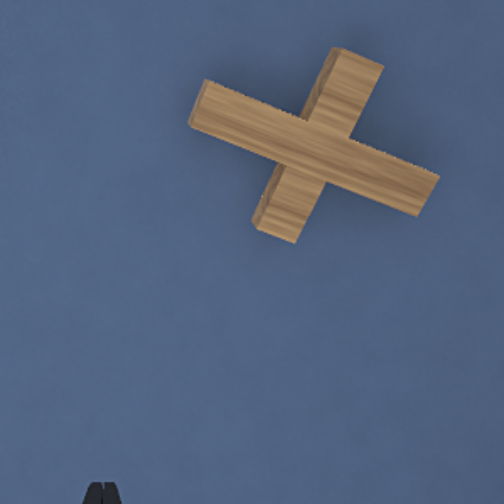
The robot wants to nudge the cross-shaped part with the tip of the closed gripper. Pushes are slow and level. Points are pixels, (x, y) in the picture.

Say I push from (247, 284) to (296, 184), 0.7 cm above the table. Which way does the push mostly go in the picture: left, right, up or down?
up

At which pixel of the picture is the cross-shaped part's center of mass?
(312, 149)

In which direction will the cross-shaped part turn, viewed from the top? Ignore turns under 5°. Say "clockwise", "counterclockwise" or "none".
none
